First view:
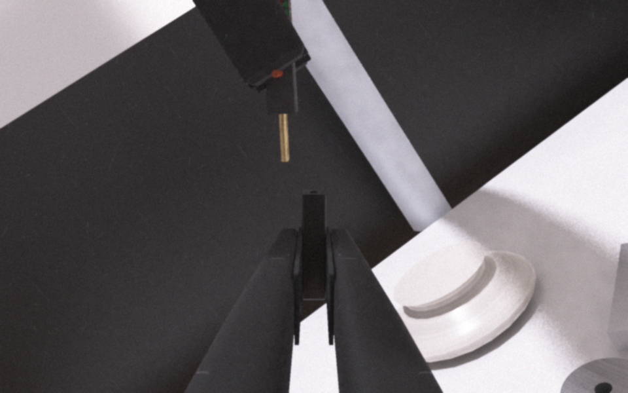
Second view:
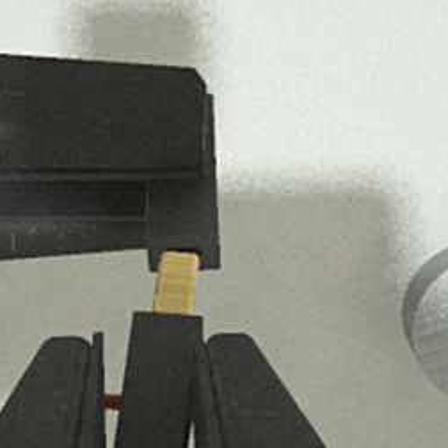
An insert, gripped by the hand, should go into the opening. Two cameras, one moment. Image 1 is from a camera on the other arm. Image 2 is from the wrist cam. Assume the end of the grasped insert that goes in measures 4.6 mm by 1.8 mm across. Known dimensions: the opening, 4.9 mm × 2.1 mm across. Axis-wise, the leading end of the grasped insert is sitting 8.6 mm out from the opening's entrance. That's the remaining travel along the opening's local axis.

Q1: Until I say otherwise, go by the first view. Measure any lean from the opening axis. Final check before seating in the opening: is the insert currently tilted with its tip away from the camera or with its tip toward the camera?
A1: It is tilted with its tip 6° away from the camera.
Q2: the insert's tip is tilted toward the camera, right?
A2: no
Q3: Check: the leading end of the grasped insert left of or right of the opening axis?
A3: Left
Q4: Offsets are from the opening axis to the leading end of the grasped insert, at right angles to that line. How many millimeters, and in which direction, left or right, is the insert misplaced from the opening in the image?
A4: 8 mm, left
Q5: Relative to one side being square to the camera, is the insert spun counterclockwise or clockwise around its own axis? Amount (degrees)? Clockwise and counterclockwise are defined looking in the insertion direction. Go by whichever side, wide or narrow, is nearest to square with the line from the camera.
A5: Clockwise, 7°
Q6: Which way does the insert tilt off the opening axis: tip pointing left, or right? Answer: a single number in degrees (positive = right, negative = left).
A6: +2
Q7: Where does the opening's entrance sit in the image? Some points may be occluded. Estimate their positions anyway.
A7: [313, 192]
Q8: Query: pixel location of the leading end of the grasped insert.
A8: [285, 160]
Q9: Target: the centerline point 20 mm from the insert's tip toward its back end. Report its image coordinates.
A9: [281, 83]
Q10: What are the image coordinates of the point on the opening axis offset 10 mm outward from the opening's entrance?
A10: [313, 154]
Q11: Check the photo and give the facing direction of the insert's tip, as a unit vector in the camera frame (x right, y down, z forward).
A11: [0.03, 0.96, 0.27]
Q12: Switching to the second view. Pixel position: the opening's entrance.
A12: [183, 253]
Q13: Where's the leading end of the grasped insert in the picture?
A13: [180, 258]
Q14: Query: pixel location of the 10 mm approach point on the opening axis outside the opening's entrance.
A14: [184, 311]
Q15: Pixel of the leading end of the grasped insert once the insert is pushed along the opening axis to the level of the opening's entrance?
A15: [179, 208]
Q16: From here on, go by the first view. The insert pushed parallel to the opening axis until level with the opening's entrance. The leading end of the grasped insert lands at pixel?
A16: [285, 192]
